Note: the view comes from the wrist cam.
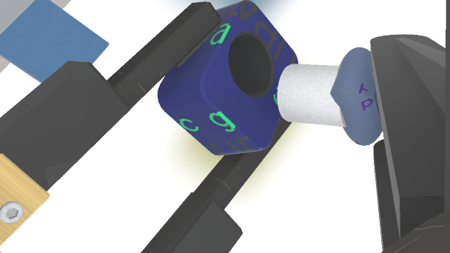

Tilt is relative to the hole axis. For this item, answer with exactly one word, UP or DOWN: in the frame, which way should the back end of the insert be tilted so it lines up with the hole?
UP
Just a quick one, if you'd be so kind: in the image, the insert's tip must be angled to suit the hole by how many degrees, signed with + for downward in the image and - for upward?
+14°
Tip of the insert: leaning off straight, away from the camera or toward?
Toward
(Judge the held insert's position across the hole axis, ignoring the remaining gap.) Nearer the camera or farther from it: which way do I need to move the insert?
Nearer the camera.
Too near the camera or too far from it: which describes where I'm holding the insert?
Too far from it.
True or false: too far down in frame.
True
